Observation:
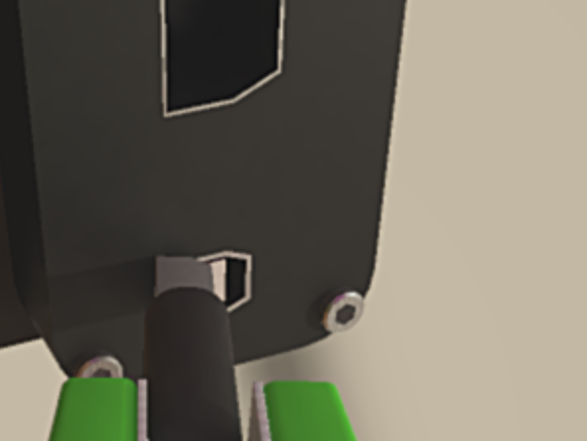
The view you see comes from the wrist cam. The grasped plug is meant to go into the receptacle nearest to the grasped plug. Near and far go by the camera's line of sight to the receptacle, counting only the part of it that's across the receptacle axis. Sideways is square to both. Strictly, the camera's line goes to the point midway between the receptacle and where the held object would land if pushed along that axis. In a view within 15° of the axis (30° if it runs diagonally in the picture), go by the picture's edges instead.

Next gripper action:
Swing the grasped plug's rear end 16° right and 15° farther from the camera, pivoting on its tip. Roll it 4° counterclockwise, as seen from its rear end. Move the grasped plug 3.6 mm right and 5.6 mm farther from the camera. Then push it straight in.
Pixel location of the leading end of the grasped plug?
[183, 283]
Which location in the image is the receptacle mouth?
[219, 284]
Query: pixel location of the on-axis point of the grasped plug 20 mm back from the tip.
[187, 363]
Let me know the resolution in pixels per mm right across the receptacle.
7.4
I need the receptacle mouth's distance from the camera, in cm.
15.5 cm
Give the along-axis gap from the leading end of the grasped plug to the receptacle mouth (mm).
1.5
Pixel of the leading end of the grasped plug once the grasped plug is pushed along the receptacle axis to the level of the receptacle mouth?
[178, 277]
